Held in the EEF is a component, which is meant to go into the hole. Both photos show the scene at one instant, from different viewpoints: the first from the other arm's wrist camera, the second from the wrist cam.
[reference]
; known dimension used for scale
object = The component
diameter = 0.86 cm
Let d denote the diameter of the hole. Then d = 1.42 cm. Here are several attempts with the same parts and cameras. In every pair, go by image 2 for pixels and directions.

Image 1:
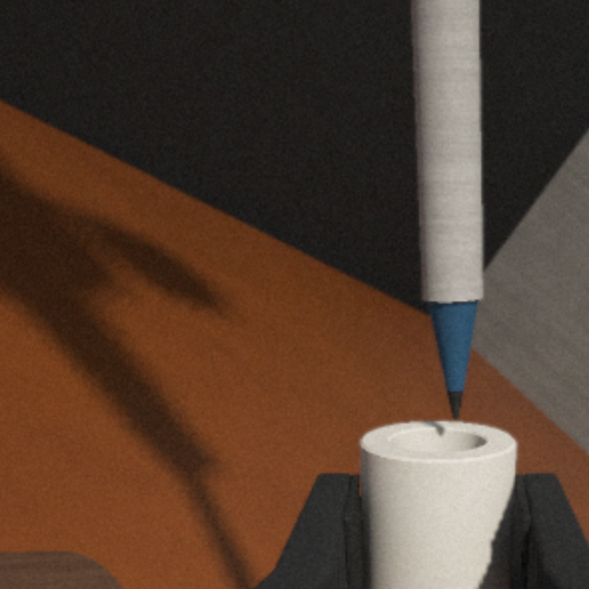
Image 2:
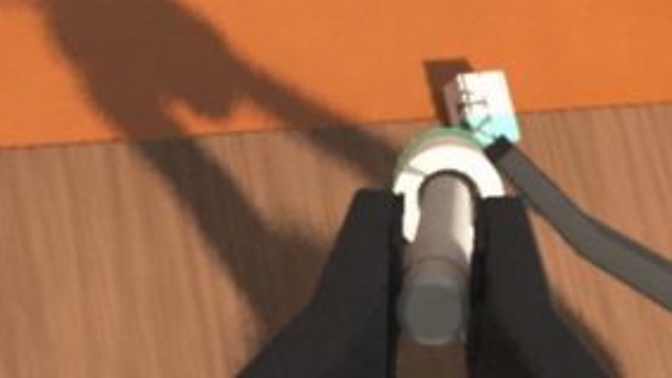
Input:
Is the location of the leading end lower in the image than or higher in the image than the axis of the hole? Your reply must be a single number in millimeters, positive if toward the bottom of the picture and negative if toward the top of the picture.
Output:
-3.9
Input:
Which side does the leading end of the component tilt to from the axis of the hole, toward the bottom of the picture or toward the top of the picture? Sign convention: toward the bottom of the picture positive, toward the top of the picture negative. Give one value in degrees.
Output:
-2
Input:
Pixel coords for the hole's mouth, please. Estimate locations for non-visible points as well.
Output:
[447, 201]
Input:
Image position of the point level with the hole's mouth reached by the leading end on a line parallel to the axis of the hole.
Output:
[447, 183]

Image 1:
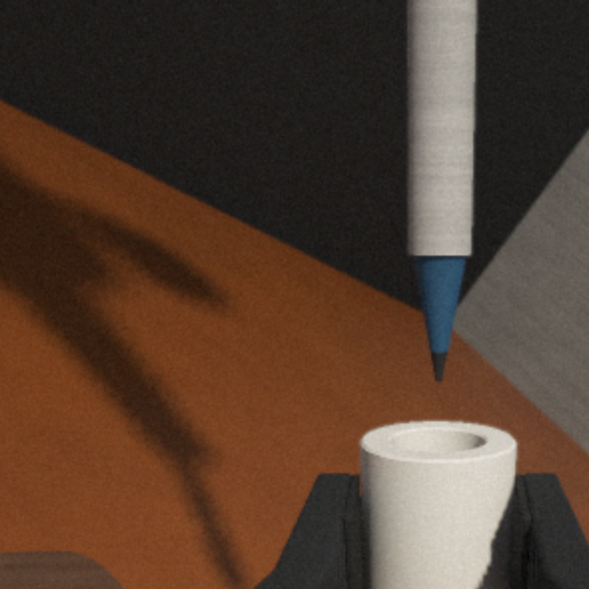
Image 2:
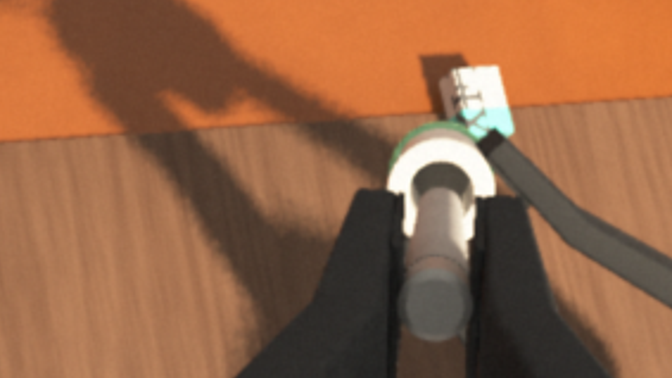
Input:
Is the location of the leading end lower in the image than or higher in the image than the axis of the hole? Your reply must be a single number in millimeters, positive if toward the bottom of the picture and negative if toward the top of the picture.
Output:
0.0
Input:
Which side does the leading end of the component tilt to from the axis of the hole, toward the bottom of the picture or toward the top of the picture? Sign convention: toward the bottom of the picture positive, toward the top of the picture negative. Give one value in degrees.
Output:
0
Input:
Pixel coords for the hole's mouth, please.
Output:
[440, 193]
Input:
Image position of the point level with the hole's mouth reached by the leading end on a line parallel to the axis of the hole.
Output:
[440, 193]

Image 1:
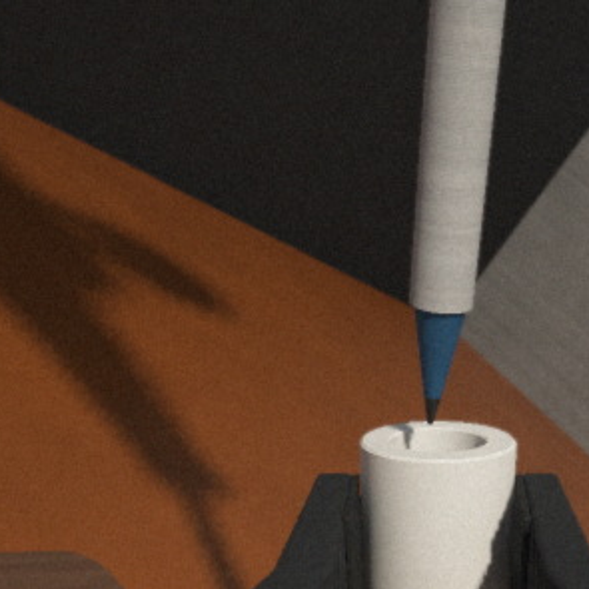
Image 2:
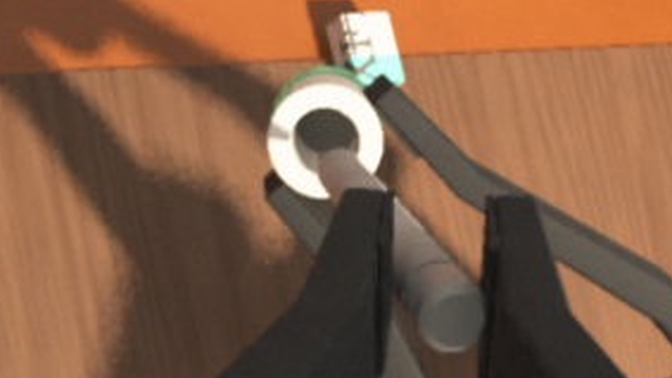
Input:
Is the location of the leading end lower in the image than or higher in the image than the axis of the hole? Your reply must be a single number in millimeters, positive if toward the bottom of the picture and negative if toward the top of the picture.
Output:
1.9
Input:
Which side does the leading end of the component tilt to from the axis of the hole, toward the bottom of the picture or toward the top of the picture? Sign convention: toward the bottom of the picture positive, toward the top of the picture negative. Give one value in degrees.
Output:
-4
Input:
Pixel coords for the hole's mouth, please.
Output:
[324, 141]
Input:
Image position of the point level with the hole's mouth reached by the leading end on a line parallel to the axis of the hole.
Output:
[324, 150]
